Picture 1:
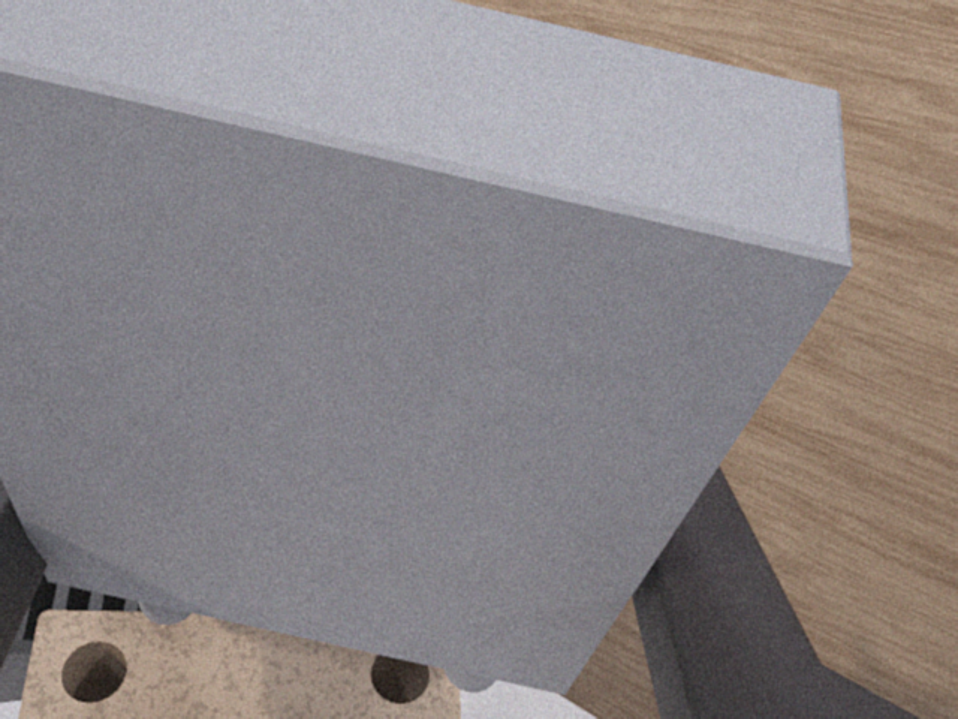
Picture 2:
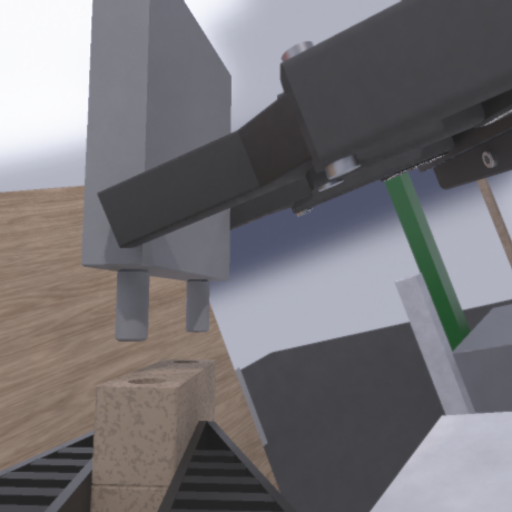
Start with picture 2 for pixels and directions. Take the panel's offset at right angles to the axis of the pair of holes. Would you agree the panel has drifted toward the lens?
No
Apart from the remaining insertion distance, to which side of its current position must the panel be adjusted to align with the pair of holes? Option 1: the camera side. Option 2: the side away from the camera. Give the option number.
1
